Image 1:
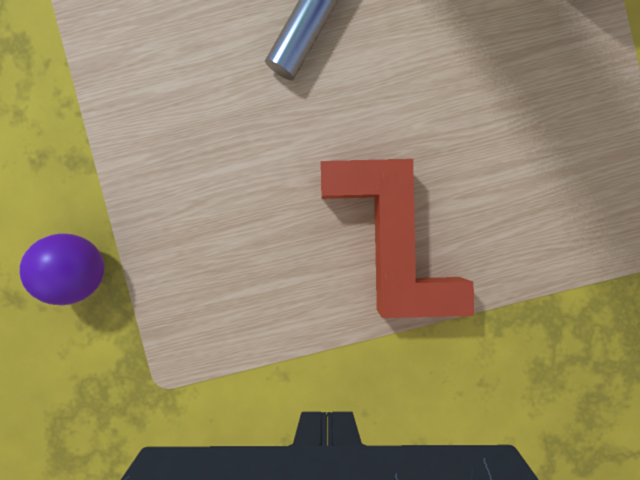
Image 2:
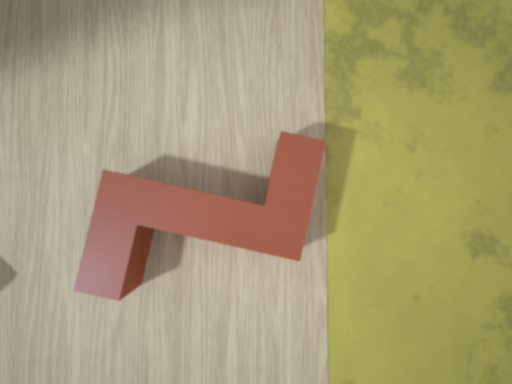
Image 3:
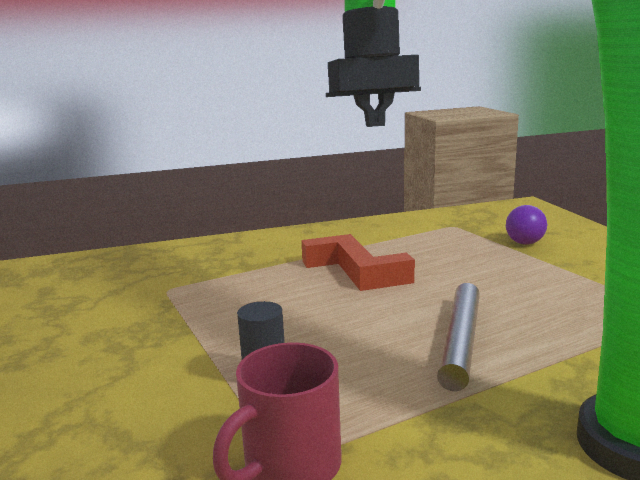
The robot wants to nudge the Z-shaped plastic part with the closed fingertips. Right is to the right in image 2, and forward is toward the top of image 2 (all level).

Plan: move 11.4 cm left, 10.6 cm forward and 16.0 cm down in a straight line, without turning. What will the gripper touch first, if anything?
The Z-shaped plastic part
